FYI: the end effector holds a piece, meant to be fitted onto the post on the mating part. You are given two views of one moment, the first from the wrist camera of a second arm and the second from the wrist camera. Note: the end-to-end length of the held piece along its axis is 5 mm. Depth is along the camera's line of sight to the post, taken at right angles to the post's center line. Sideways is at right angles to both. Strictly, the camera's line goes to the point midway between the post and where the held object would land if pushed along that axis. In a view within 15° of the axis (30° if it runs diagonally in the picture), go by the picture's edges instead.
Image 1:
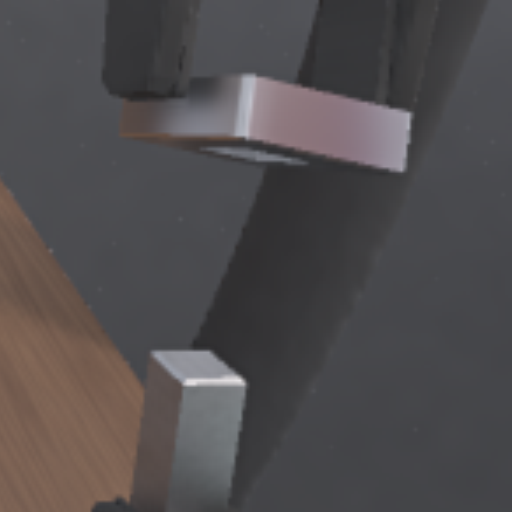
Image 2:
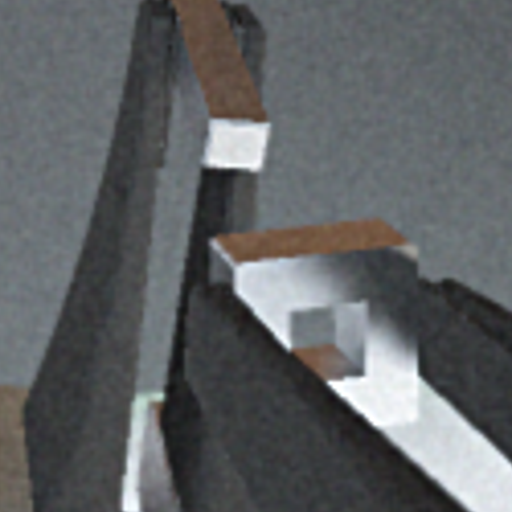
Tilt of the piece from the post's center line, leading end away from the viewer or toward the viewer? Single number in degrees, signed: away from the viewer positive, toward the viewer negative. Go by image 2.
10
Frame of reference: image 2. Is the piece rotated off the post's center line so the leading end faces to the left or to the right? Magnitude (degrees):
left, 16 degrees
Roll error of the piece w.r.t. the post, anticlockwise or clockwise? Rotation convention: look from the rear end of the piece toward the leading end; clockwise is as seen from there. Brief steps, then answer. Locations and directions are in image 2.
Across its leading end, its midline runs from (210,322) to (384,301)
Matched to the post, that would run from (211,313) to (383,309)
So it's rolled about 6° anticlockwise
Final answer: anticlockwise
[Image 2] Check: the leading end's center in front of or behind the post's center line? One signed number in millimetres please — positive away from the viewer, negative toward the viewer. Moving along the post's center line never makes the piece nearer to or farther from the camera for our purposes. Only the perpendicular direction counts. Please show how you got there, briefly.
Image 2: leading end at (298,311), post at (236,147)
Image 1: leading end at (251,154), post at (197,364)
Let g be the gap along the axis, d the offset away from image 2's camera, and s the offset to the right in image 2
s ≈ 0.1 mm
In image 2 it looks 15.2 mm out along the axis: 0.63 g + 0.78 d = 15.2
In image 1 it looks 19.2 mm out along the axis: 0.91 g - 0.21 d + 0.35 s = 19.2
Solving: g = 21.5 mm, d = 2.1 mm
Final answer: 2.1
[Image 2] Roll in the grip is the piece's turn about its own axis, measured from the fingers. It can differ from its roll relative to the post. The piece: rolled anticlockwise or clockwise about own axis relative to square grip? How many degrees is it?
anticlockwise, 6 degrees
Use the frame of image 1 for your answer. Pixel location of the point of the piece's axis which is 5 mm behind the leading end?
(259,100)
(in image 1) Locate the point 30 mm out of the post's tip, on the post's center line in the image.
(242,58)
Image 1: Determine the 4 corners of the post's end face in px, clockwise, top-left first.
(156,351), (208,350), (240,377), (186,378)
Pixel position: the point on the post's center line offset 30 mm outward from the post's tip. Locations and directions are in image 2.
(317,369)
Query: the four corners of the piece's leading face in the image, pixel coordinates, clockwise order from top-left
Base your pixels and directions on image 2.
(208,235), (383,215), (384,385), (213,407)
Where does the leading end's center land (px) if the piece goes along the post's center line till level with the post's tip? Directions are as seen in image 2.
(243,161)
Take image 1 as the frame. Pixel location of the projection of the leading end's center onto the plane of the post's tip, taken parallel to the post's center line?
(218,373)
